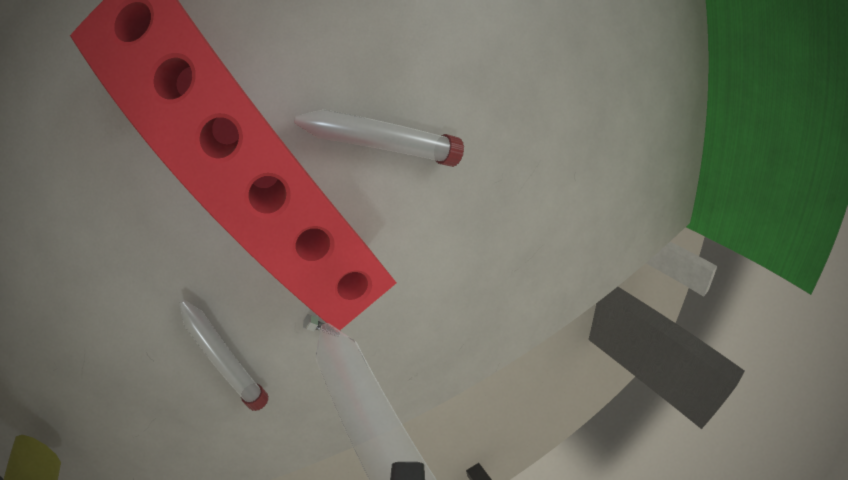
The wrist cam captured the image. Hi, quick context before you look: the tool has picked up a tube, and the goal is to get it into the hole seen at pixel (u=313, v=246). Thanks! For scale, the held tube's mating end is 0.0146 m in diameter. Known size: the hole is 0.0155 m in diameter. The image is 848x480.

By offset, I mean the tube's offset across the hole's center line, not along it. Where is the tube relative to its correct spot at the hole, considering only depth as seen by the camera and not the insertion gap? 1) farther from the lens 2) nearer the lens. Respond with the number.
1

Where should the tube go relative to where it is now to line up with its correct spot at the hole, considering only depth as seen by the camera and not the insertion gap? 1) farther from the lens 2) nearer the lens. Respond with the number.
2

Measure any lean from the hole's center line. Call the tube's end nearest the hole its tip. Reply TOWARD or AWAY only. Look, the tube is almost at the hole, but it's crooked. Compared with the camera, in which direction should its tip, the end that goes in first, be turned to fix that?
AWAY

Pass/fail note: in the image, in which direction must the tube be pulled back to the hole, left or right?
Right

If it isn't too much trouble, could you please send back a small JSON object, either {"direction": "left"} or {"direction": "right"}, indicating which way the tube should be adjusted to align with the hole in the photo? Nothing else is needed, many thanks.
{"direction": "right"}

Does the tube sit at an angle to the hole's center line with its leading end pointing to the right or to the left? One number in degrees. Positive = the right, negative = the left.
-1

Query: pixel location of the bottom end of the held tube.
[325, 326]

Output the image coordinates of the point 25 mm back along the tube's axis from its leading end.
[349, 380]

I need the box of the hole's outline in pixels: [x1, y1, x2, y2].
[296, 229, 331, 262]

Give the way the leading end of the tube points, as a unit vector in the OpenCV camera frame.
[-0.48, -0.47, 0.74]

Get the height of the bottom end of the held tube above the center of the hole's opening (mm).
38.4

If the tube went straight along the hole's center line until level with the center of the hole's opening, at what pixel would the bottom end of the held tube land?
[306, 274]

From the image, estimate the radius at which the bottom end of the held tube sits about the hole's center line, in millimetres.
13.6
